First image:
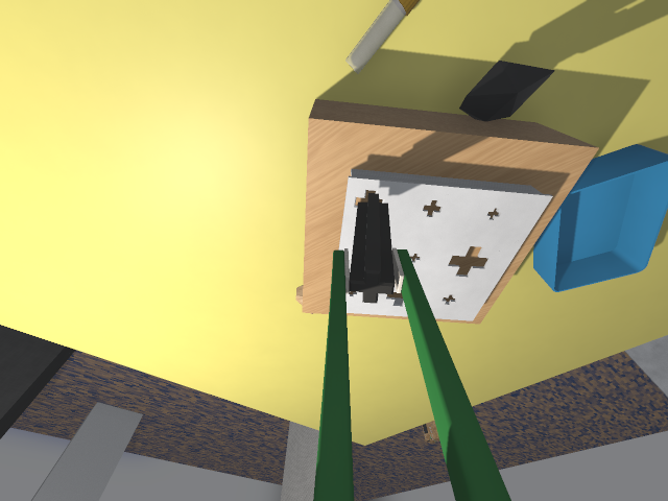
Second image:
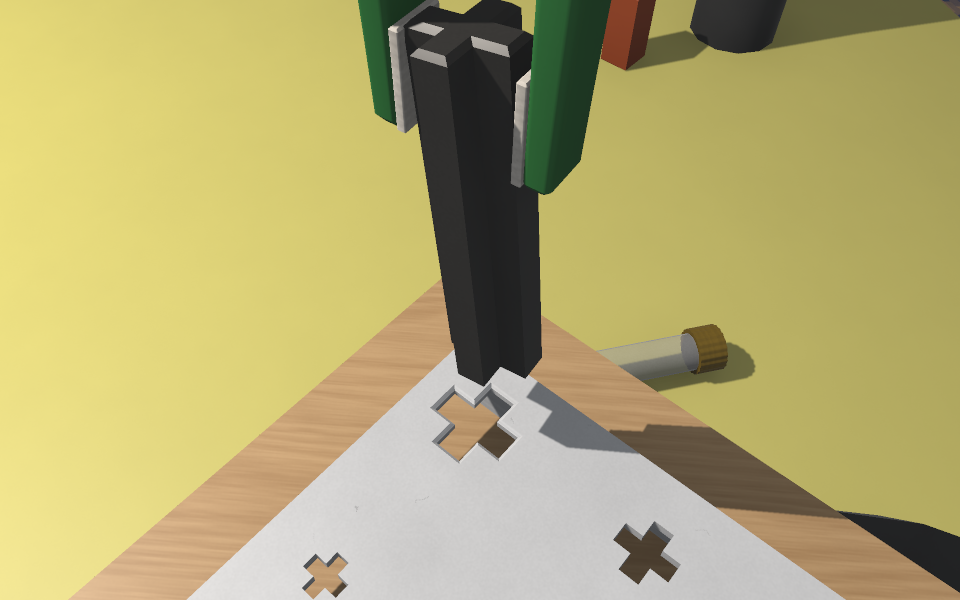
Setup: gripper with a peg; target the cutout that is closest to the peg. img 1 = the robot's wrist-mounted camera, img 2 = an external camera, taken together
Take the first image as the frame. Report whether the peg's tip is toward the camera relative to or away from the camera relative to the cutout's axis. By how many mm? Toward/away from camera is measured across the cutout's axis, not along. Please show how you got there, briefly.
The first image: tip at (372, 206), cutout at (369, 203)
The second image: tip at (496, 352), cutout at (476, 421)
Let g be the gap along the axis, d the offset away from the first image's camera, and s the offset to the right in the first image
s ≈ 2.2 mm
In the first image it looks 2.9 mm out along the axis: 0.48 g + 0.88 d - 0.01 s = 2.9
In the second image it looks 18.0 mm out along the axis: 0.49 g - 0.82 d - 0.29 s = 18.0
Solving: g = 22.8 mm, d = -9.1 mm
Answer: 9.1 mm toward
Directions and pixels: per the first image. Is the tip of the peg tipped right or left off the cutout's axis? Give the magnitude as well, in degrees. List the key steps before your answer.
Tip at (372, 206)
50 mm back along its center line: (371, 242)
If it were straight, that would be at (380, 243)
The difference has a component of 8.4 px left
At about 1.58 px/mm, that's 8.4 / 1.58 = 5.3 mm
Its back end leans asin(5.3 / 50) = 6° that way, so its tip points right
Answer: 6° right
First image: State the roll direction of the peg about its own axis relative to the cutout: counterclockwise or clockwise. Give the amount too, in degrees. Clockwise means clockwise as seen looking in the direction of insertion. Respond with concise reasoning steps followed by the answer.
Across its tip, its midline runs from (359, 205) to (385, 206)
Matched to the cutout, that would run from (359, 204) to (385, 208)
So it's rolled about 6° counterclockwise
Answer: 6° counterclockwise
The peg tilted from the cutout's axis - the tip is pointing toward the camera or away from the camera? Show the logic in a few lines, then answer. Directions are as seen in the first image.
Tip at (372, 206)
50 mm back along its center line: (371, 242)
If it were straight, that would be at (380, 243)
The difference has a component of 3.1 px toward the camera
At about 1.25 px/mm, that's 3.1 / 1.25 = 2.5 mm
Its back end leans asin(2.5 / 50) = 3° that way, so its tip points away from the camera
Answer: away
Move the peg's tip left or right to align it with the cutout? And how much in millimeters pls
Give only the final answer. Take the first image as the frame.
2.2 mm left
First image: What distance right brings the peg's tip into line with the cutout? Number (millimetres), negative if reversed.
-2.2
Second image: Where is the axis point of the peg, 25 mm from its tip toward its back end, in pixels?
(490, 287)
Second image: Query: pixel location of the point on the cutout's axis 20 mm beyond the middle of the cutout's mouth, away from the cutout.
(476, 383)
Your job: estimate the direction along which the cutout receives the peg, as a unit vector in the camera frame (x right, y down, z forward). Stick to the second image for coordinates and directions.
[-0.01, 0.62, 0.79]
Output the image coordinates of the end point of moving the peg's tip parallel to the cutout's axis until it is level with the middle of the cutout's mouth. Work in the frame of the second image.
(494, 397)
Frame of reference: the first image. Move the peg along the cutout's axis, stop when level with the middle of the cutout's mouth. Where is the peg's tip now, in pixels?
(369, 193)
